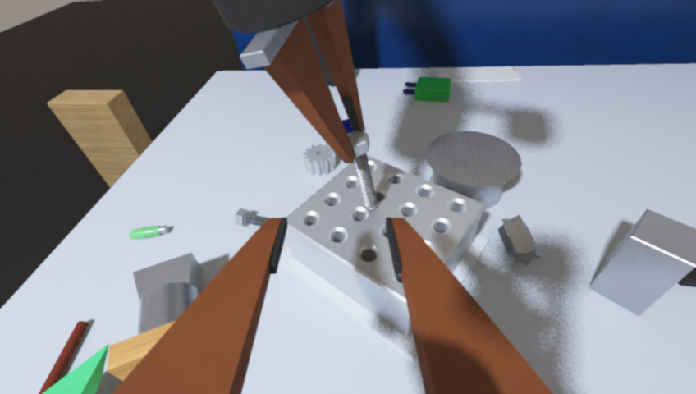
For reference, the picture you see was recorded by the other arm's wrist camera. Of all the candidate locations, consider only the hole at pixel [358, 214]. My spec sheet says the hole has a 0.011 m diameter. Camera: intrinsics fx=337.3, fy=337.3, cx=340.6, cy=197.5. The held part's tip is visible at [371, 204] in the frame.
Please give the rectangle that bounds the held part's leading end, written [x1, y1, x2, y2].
[365, 200, 377, 209]
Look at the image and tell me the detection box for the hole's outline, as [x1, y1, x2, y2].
[351, 208, 366, 219]
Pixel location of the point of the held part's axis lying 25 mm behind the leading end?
[366, 182]
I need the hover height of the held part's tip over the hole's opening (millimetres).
2
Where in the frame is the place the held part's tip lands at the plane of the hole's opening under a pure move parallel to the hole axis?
[371, 206]
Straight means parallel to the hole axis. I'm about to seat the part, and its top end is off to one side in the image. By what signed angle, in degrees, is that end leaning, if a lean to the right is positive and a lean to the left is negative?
-8.4°
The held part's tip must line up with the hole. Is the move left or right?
left
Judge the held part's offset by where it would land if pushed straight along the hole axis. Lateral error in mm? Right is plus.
10 mm
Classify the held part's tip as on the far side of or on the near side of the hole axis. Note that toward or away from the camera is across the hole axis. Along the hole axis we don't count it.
far side
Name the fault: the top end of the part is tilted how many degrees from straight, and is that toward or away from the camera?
3.4 degrees toward the camera
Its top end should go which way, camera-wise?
Away from the camera.
